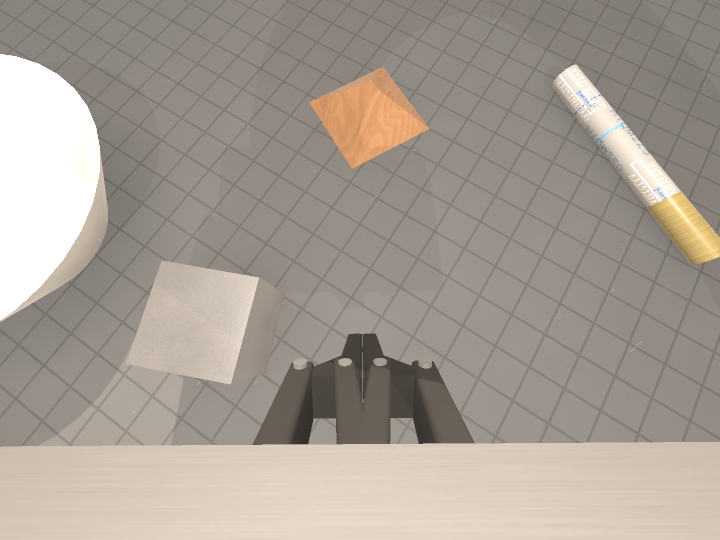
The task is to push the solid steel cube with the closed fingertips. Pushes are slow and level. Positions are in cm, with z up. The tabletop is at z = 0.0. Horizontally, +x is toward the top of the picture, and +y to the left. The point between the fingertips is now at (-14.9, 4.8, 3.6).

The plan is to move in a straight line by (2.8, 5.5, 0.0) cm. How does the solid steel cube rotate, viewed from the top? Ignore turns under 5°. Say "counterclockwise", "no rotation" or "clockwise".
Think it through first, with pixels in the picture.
The push goes from (362, 350) to (244, 288).
In the picture, it goes mostly left.
The center of mass is at (219, 322). Projected to the push's height, it's at (205, 320).
The push's line passes above the center of mass.
Pushing left, above the center of mass, turns it counterclockwise.
Answer: counterclockwise
